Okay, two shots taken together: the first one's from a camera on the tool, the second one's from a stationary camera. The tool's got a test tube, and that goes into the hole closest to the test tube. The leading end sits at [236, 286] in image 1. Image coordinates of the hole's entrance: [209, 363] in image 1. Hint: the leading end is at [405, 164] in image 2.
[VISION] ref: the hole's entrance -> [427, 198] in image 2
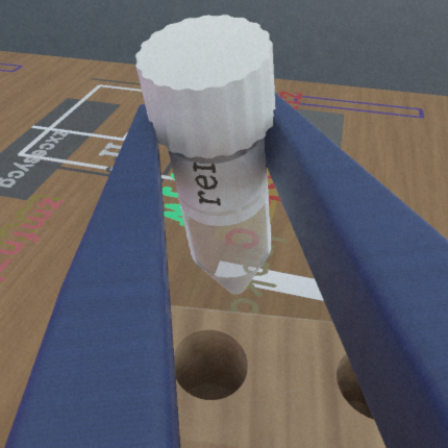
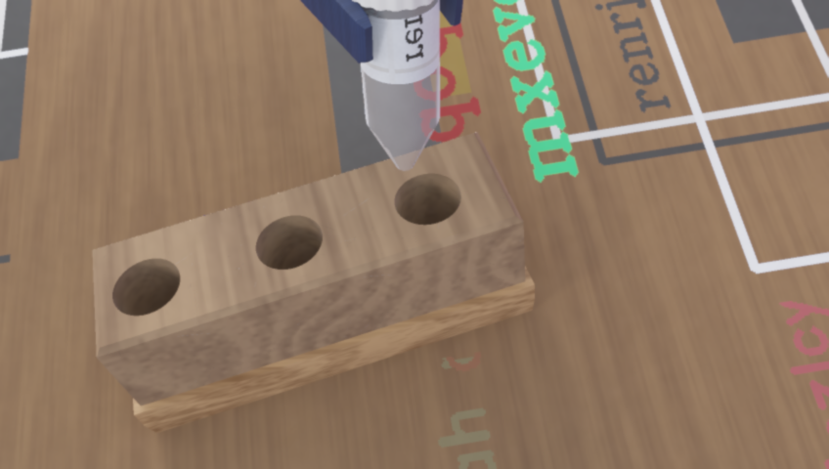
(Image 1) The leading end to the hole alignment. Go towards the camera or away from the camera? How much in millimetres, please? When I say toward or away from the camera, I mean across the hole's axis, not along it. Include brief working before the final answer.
Image 1: leading end at [236, 286], hole at [209, 363]
Image 2: leading end at [405, 164], hole at [427, 198]
Let g be the gap along the axis, d the offset away from image 1's camera, and s the offset to the right in image 1
s ≈ 6.2 mm
In image 1 it looks 18.7 mm out along the axis: 0.49 g + 0.87 d - 0.03 s = 18.7
In image 2 it looks 10.3 mm out along the axis: 0.66 g - 0.74 d - 0.15 s = 10.3
Solving: g = 25.3 mm, d = 7.4 mm
=> towards, 7.4 mm
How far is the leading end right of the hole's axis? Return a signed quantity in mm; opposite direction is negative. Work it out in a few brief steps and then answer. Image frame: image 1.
Leading end at [236, 286], hole at [209, 363]
Gap along the axis ≈ 25.5 mm
Pushed straight in, it lands at [232, 340]
Its miss has a component of 22.2 px right
Scale that way ≈ 3.58 px/mm
Offset = 22.2 / 3.58 = 6.2 mm
=> +6.2
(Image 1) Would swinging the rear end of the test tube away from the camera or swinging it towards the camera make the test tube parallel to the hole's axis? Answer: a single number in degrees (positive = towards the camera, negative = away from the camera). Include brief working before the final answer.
Leading end at [236, 286]
50 mm back along its center line: [215, 139]
If it were straight, that would be at [245, 134]
The difference has a component of 4.8 px towards the camera
At about 3.16 px/mm, that's 4.8 / 3.16 = 1.5 mm
Its rear end leans asin(1.5 / 50) = 2° that way, so its leading end points away from the camera
=> -2
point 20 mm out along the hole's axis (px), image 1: [210, 322]
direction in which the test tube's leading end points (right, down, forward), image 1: [0.16, 0.74, 0.65]
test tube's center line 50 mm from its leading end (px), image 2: [397, 5]
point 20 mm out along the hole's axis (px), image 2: [419, 153]
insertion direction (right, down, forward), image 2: [0.13, 0.61, 0.78]
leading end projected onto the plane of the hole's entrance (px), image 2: [416, 222]
